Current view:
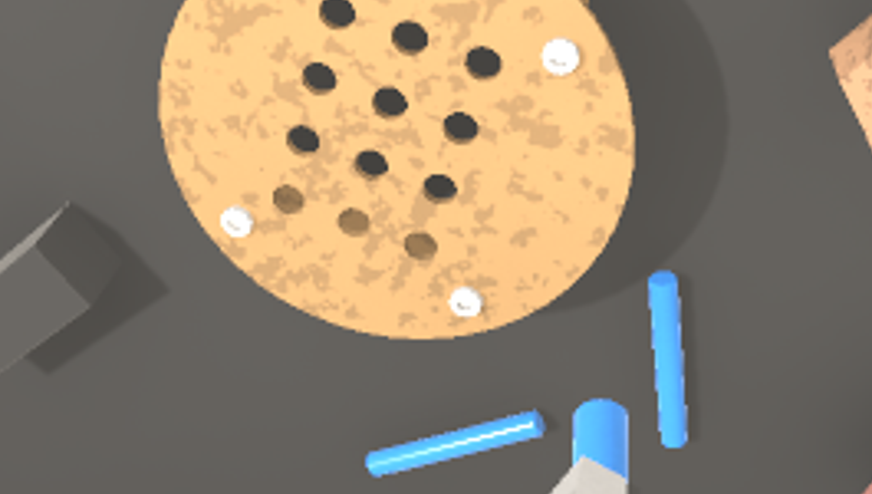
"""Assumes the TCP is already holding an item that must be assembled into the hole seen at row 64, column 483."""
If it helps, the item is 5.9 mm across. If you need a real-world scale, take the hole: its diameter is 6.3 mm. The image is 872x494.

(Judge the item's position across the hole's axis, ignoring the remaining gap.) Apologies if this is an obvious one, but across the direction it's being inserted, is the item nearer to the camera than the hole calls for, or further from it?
further
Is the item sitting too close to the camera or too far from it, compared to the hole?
Too far
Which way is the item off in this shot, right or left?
It's off to the right.
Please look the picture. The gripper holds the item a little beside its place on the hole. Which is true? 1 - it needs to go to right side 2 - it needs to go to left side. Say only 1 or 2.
2
